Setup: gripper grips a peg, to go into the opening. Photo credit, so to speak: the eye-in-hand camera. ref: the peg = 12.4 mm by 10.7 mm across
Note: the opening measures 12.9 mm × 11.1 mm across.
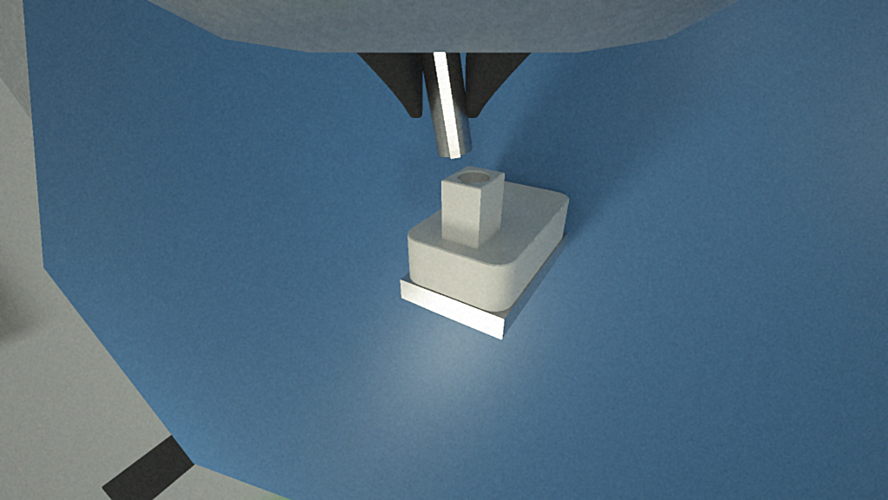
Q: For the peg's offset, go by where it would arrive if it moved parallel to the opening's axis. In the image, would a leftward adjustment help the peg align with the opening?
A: No
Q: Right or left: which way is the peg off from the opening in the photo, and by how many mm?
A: Left, 6.4 mm
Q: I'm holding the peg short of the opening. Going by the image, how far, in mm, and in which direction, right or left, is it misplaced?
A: 6.4 mm, left
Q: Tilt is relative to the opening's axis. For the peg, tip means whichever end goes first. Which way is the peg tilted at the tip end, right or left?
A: Right
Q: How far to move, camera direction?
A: 11.1 mm away from the camera.
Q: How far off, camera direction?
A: 11.1 mm too close to the camera.
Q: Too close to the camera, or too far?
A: Too close.
